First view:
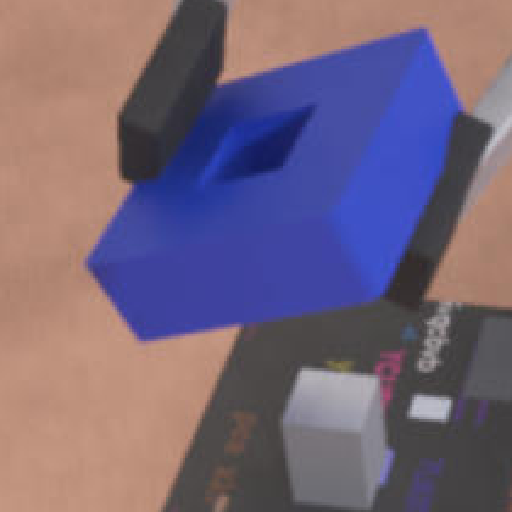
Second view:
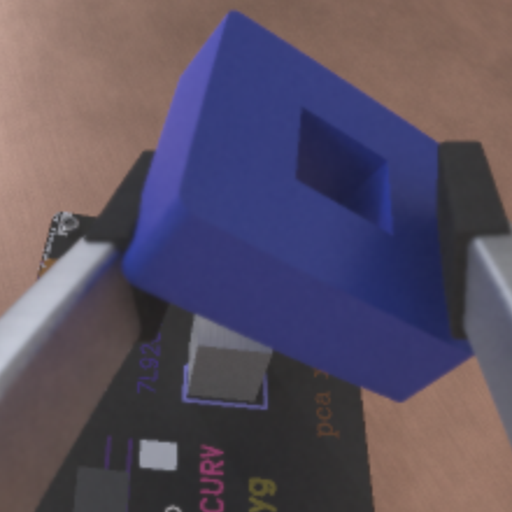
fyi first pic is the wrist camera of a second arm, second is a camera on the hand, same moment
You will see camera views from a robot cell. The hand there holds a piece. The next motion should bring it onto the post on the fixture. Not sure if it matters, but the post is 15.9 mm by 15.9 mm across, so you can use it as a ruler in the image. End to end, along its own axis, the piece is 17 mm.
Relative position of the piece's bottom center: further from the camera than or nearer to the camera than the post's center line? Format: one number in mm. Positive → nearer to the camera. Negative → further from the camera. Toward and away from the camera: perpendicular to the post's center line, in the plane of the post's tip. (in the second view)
4.5
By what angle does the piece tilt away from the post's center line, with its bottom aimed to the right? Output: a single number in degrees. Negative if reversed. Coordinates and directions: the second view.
-21
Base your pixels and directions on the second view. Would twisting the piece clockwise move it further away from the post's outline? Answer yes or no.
Yes
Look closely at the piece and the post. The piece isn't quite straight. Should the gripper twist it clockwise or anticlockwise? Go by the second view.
anticlockwise
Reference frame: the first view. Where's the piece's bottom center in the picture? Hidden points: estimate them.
(302, 228)
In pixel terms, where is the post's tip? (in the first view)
(330, 399)
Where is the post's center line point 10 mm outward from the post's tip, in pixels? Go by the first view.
(325, 359)
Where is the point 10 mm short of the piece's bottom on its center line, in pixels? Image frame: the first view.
(276, 181)
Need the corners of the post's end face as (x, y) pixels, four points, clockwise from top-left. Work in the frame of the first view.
(302, 368), (379, 377), (360, 431), (281, 422)
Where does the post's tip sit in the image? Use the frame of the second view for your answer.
(235, 318)
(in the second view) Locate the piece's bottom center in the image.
(284, 228)
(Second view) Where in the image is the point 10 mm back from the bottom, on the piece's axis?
(318, 195)
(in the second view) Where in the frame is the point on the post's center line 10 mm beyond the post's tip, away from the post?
(243, 290)
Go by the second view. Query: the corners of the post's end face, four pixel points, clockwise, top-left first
(201, 284), (271, 293), (272, 353), (197, 345)
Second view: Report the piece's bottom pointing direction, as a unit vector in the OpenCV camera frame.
[-0.64, 0.58, 0.51]
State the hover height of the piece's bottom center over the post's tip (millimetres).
35.7
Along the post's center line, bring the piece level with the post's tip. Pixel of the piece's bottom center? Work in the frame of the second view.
(248, 340)
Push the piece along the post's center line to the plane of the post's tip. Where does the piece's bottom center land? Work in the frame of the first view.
(323, 380)
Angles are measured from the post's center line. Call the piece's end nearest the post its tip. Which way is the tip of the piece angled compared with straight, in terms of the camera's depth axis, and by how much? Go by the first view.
Toward the camera, 8°
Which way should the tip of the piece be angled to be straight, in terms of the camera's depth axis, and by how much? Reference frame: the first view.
Away from the camera, 8°
